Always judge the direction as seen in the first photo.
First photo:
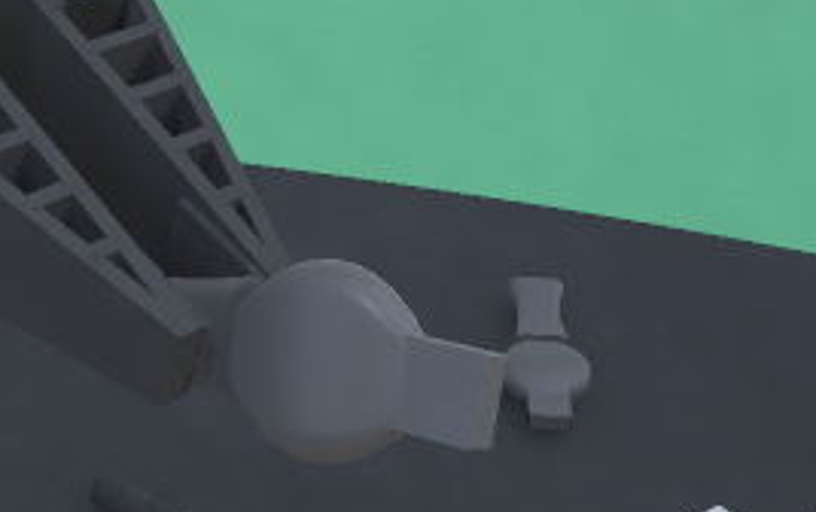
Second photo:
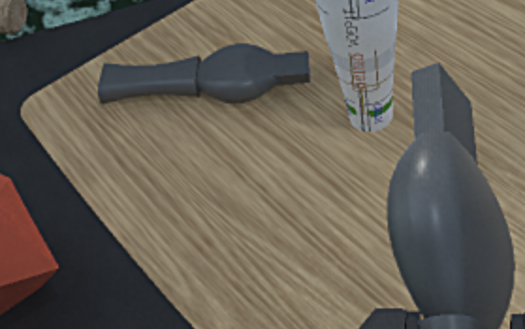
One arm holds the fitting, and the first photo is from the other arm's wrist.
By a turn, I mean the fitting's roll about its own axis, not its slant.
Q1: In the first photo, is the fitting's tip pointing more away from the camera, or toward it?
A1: toward
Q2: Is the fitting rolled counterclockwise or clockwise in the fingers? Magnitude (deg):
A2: clockwise, 25°
